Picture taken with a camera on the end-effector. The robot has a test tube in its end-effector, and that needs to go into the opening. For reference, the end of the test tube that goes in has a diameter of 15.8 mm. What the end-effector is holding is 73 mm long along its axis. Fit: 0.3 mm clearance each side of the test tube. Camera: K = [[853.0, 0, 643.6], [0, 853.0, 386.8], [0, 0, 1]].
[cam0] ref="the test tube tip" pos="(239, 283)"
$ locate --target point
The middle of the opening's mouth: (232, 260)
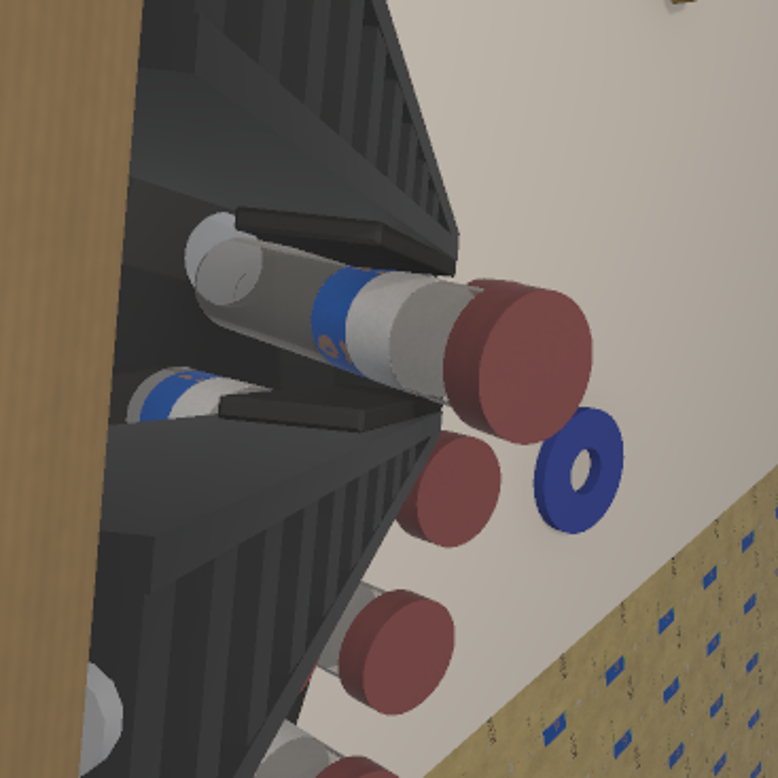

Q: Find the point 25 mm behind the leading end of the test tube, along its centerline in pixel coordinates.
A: (319, 306)
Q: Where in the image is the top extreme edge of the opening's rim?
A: (236, 212)
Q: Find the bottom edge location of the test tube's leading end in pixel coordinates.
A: (234, 324)
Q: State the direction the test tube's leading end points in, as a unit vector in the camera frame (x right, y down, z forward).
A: [-0.78, -0.21, 0.59]
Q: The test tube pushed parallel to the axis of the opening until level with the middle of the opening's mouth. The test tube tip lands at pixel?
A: (230, 282)
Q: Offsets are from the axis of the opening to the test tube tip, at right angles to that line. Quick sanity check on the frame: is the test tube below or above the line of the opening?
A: Below
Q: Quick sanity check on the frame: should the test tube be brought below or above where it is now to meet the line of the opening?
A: Above
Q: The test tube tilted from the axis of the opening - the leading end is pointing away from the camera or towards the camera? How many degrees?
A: 3° away
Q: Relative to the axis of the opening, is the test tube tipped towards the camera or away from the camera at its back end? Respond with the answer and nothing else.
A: towards
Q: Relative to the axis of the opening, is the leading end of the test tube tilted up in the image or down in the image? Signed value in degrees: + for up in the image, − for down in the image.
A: 4
